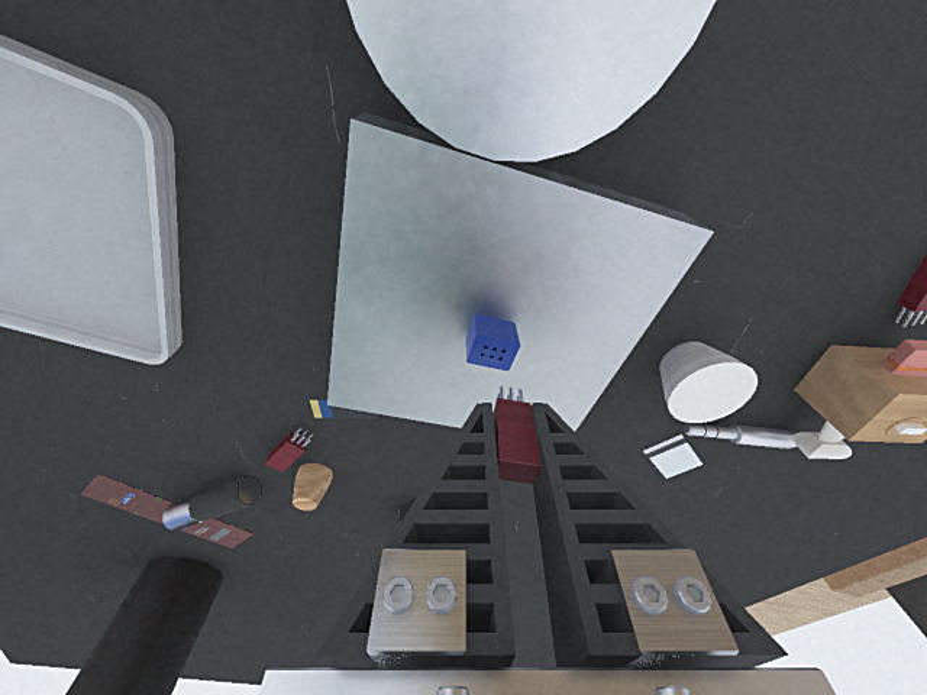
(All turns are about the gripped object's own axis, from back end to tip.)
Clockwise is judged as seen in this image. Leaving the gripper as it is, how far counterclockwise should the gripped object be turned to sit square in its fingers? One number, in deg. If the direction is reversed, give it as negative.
9
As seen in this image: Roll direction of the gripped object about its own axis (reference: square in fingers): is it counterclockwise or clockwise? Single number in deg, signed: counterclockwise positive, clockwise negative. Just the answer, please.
-9
